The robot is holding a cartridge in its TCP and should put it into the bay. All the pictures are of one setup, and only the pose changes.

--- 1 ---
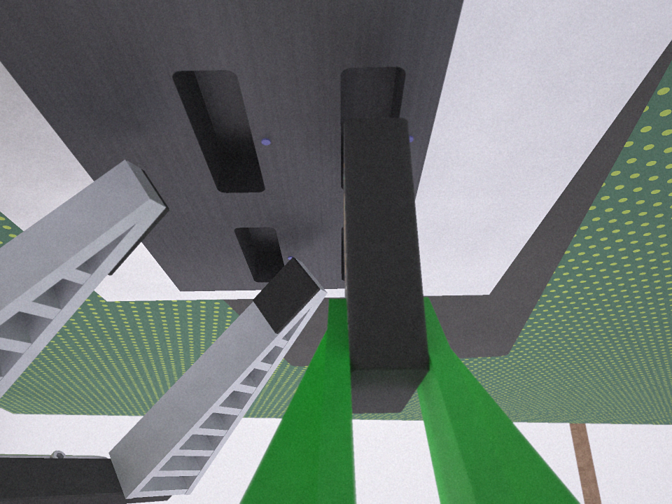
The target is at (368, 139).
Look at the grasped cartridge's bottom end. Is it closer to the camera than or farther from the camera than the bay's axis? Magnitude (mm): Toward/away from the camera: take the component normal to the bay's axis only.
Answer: 0.0 mm
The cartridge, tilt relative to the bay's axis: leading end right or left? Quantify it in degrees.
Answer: 0.0°
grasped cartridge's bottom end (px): (370, 182)
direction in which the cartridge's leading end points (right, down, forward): [-0.01, -0.91, 0.42]
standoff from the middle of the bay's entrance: 11.3 mm

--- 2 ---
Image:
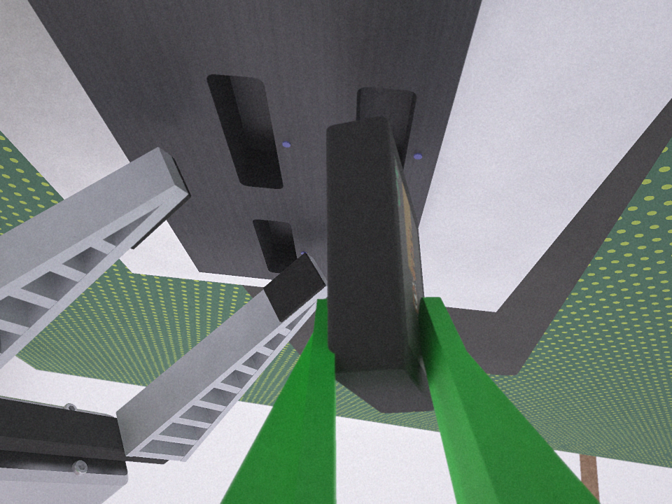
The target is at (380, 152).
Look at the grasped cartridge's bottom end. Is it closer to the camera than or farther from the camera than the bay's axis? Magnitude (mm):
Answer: closer, 8.9 mm
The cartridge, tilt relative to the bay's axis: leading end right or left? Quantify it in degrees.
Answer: left, 7.6°
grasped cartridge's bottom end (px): (378, 182)
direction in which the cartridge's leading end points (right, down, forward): [-0.01, -0.91, 0.42]
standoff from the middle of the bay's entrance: 14.2 mm

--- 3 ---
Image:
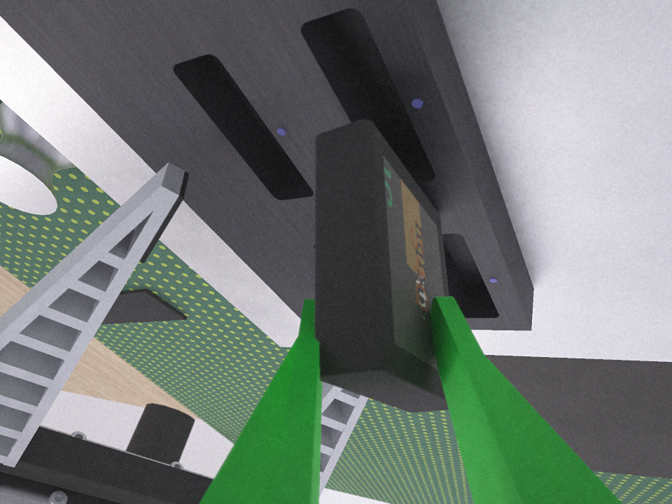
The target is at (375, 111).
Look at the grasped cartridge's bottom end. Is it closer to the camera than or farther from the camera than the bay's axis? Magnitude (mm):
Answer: farther, 12.8 mm
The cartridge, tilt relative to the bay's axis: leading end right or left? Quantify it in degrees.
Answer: left, 15.7°
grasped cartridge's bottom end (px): (385, 181)
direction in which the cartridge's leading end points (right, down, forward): [-0.01, -0.91, 0.42]
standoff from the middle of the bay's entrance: 6.1 mm

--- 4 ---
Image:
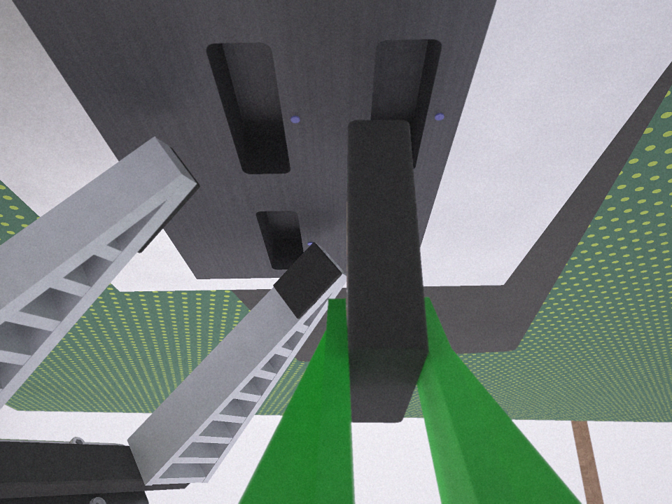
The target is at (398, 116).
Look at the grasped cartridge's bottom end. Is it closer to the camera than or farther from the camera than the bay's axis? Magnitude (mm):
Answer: farther, 5.4 mm
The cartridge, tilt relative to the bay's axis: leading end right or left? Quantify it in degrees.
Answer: right, 0.5°
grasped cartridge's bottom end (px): (373, 190)
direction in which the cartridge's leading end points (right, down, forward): [0.01, -0.85, 0.52]
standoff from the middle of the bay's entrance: 15.2 mm

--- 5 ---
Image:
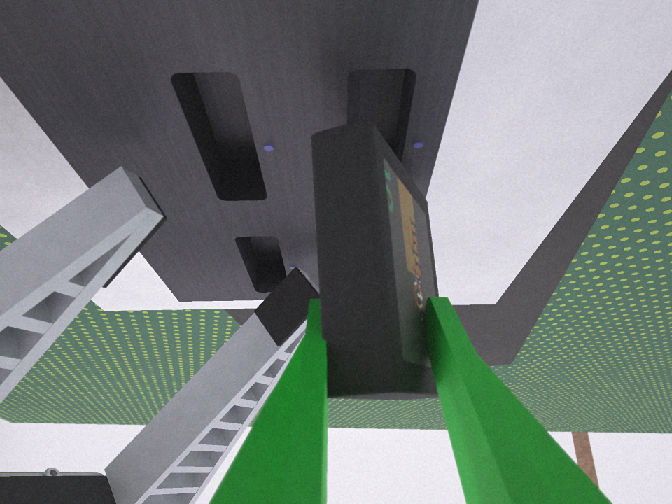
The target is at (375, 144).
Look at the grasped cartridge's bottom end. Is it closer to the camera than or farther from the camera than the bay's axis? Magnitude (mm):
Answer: 0.0 mm
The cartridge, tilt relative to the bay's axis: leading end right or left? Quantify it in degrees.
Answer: left, 1.9°
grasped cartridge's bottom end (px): (377, 173)
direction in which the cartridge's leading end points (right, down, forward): [-0.06, -0.95, 0.30]
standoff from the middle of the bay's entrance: 7.4 mm

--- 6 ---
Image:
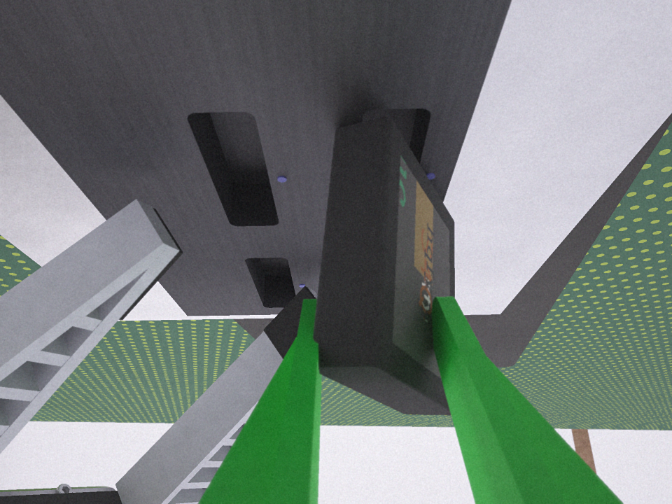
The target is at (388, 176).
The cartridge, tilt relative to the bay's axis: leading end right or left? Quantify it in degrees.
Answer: right, 5.7°
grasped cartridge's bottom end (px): (401, 182)
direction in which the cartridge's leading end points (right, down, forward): [0.09, -0.90, 0.42]
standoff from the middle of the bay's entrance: 1.5 mm

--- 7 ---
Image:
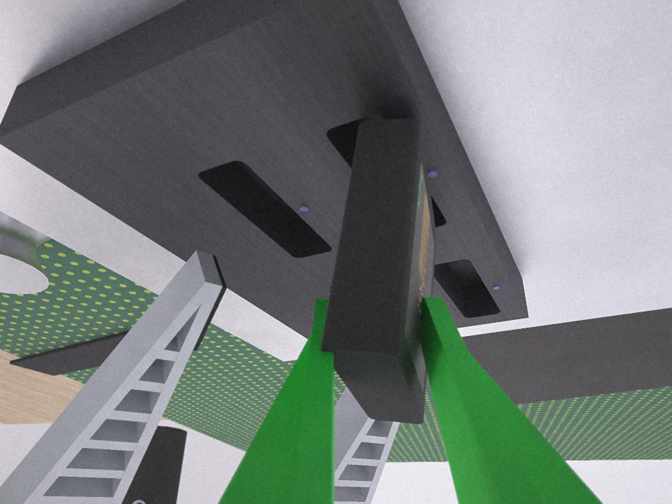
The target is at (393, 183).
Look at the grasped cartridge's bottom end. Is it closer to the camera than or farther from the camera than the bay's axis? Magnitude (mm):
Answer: closer, 1.1 mm
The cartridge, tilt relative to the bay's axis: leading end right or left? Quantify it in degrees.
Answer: right, 7.4°
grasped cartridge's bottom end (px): (403, 188)
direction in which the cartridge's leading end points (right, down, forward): [0.15, -0.86, 0.48]
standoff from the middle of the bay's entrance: 2.4 mm

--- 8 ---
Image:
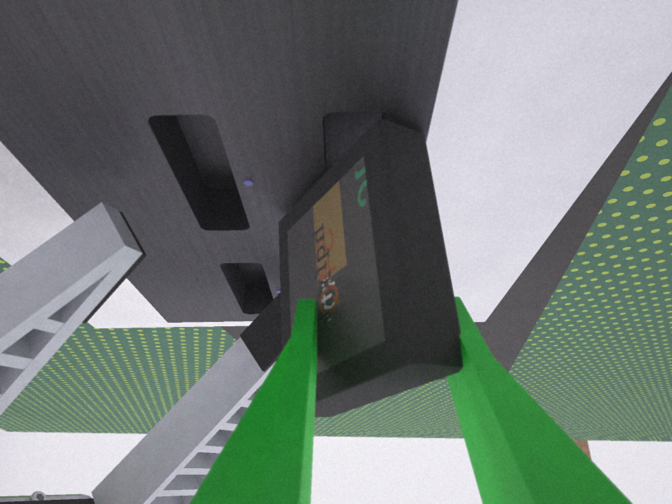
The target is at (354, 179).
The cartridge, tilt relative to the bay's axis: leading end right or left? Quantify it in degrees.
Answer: left, 3.4°
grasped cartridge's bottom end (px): (343, 184)
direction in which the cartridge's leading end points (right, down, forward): [-0.07, -0.89, 0.44]
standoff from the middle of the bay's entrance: 1.1 mm
